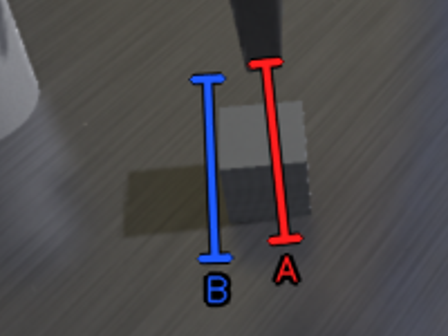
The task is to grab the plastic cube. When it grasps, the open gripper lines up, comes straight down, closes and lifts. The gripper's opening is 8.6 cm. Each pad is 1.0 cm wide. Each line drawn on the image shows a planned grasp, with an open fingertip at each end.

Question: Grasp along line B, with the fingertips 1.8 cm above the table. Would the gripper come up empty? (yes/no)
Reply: yes
